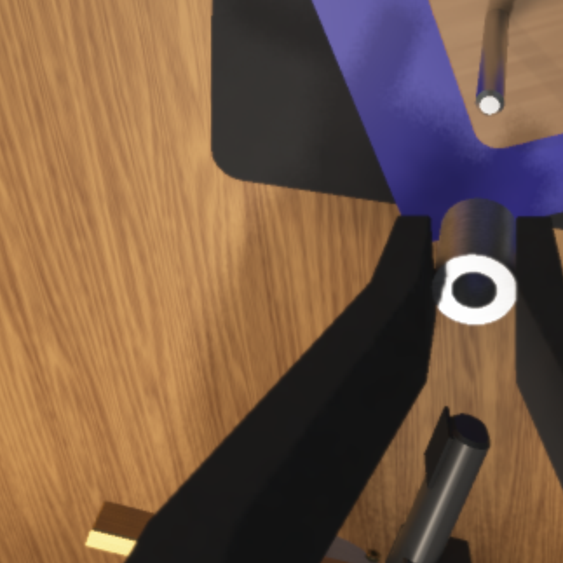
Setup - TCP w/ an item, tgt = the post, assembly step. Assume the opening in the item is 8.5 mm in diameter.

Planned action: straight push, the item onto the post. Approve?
Yes. It's lined up and straight, so guide it straight on.
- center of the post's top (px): [489, 105]
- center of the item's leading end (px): [479, 230]
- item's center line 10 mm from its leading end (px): [476, 260]
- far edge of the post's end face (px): [489, 113]
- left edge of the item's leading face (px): [441, 226]
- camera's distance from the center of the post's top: 22.7 cm
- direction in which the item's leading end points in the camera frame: [0.04, -0.51, 0.86]
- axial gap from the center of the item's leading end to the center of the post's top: 54.6 mm
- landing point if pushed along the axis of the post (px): [489, 106]
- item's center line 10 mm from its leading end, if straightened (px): [476, 260]
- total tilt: 0°
